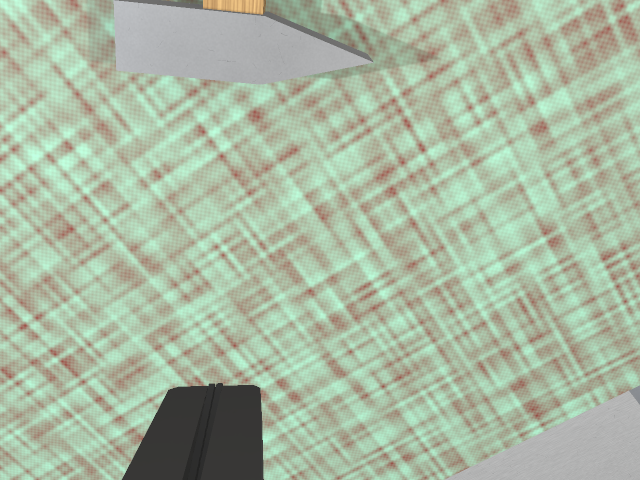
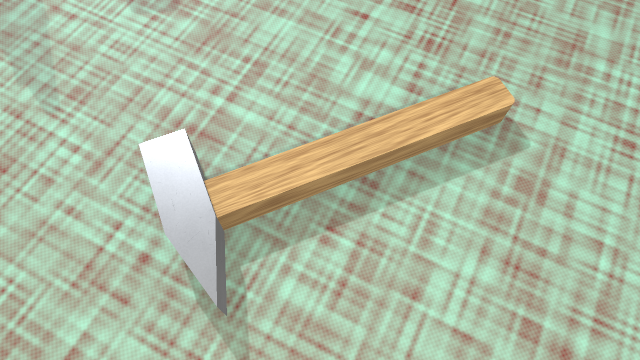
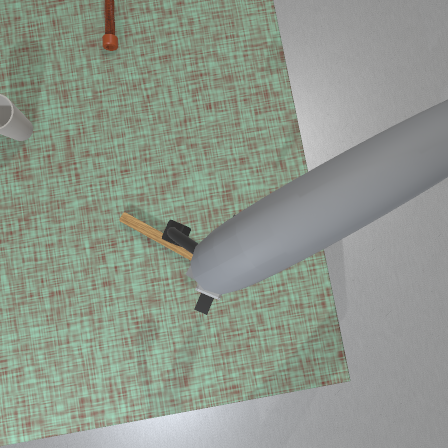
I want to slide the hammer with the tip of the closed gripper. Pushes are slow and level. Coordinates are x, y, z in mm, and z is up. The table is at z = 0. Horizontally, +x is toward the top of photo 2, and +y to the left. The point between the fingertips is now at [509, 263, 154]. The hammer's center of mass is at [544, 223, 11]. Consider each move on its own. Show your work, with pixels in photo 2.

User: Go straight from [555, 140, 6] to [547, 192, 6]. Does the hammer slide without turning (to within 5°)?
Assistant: Center of mass: [209, 199]
Path: [380, 185] to [275, 198]
Looking along the push, its line passes 1 mm left of the center of mass.
The fingertip meets that side 75° from head-on, so it slides along it, and the force ends up right of the center of mass.
That turns it counterclockwise.
Answer: No.

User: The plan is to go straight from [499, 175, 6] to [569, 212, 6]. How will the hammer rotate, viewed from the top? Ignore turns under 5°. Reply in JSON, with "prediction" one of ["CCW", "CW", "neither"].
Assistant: Center of mass: [209, 199]
Path: [308, 298] to [238, 160]
Looking along the push, its line passes 21 mm right of the center of mass.
Pushing on the right turns it counterclockwise.
Answer: {"prediction": "CCW"}

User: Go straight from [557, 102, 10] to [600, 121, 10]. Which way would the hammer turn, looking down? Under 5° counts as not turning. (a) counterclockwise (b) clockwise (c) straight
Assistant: Center of mass: [209, 199]
Path: [456, 178] to [410, 107]
Looking along the push, its line passes 116 mm right of the center of mass.
Pushing on the right turns it counterclockwise.
Answer: a

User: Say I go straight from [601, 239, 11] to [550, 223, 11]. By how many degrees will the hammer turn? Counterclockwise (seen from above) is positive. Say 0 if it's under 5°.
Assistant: Center of mass: [209, 199]
Path: [191, 103] to [210, 189]
Looking along the push, its line passes 1 mm left of the center of mass.
That leaves almost no lever to turn it.
Answer: 0
